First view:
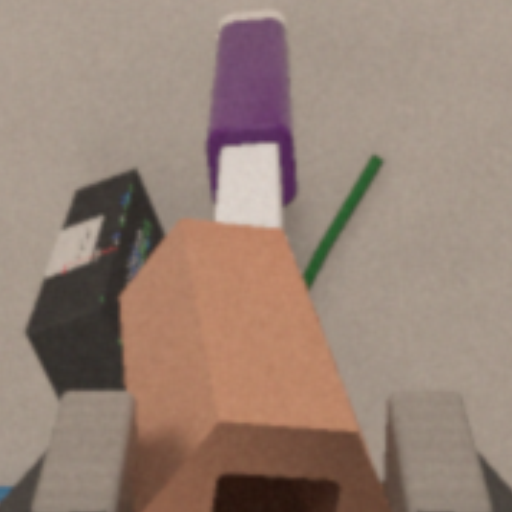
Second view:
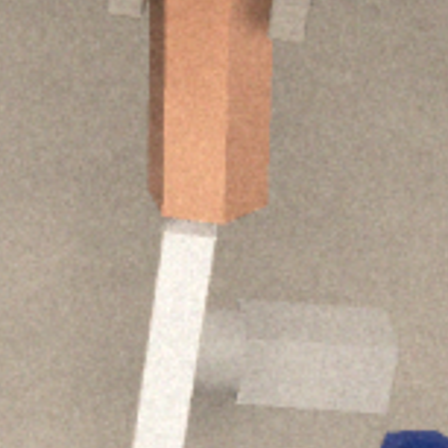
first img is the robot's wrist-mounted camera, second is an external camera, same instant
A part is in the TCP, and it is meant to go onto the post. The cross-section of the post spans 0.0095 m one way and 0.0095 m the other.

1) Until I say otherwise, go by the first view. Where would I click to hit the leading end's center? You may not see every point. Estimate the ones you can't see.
(219, 304)
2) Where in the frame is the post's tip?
(247, 377)
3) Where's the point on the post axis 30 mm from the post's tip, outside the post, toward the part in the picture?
(245, 509)
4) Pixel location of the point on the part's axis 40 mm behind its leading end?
(262, 493)
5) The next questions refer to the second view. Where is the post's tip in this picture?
(191, 214)
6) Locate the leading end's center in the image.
(206, 199)
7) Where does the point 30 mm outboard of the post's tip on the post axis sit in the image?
(214, 64)
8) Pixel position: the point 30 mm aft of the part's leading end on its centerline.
(210, 40)
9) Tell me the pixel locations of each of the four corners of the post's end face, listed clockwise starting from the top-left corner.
(171, 202), (213, 207), (212, 226), (170, 220)
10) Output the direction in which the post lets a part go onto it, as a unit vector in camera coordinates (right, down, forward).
[-0.07, 0.89, 0.45]
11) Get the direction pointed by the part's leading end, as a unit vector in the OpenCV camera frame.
[0.04, 0.90, 0.43]
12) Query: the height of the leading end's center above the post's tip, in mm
10.1 mm
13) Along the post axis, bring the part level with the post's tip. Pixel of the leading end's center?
(199, 249)
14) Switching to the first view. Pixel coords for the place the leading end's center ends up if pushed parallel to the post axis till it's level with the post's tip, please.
(222, 269)
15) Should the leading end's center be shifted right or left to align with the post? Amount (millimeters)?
right, 3.5 mm
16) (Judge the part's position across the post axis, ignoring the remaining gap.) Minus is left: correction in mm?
3.5 mm
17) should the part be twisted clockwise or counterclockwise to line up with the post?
counterclockwise
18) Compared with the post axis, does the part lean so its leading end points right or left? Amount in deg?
left, 7°
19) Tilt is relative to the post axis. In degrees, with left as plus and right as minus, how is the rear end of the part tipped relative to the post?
-7°
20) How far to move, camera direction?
13.5 mm away from the camera.
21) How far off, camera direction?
13.5 mm too close to the camera.
